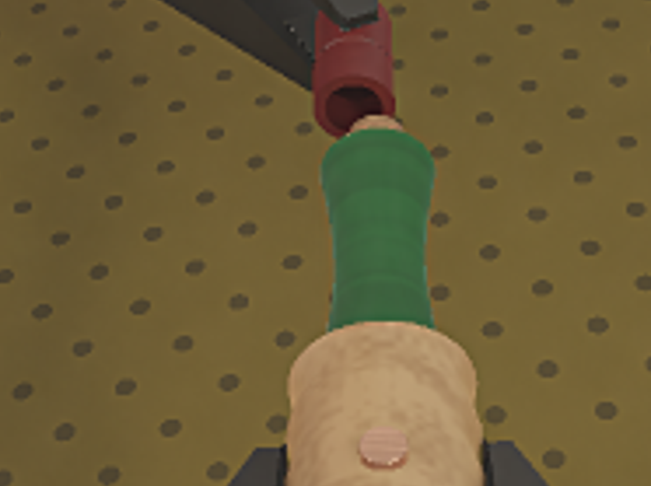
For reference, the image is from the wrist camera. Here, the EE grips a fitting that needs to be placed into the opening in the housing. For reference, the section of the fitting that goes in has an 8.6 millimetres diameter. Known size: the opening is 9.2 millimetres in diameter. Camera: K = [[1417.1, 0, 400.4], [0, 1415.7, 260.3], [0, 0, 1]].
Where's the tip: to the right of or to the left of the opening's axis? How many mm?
3 mm right
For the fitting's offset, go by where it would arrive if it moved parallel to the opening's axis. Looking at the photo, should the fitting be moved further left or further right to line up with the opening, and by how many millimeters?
Further left, 3 mm
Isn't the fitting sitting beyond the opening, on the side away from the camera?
No
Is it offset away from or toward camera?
Toward
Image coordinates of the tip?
(376, 137)
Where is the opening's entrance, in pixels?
(353, 109)
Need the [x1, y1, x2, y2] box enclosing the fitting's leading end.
[349, 115, 403, 158]
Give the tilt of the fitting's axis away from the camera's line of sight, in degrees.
38
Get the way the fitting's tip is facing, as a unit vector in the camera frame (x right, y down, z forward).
[-0.03, -0.68, 0.74]
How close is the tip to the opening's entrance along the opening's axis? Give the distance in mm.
10 mm
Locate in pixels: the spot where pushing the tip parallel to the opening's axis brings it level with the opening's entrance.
(375, 97)
